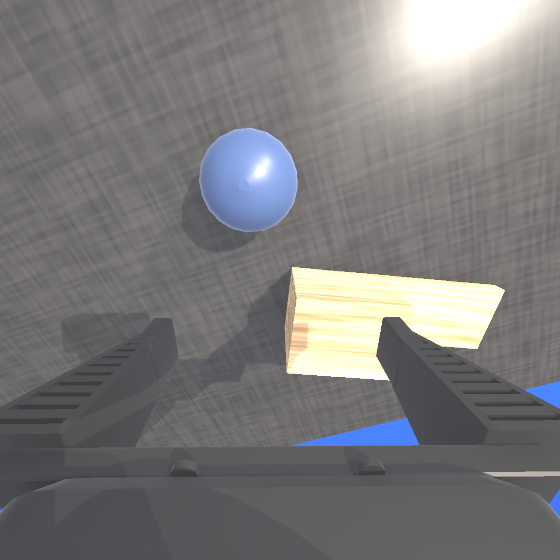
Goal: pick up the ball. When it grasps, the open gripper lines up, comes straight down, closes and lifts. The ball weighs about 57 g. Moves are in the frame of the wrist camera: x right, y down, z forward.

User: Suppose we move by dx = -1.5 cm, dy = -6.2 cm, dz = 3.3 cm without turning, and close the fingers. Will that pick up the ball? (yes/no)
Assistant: no
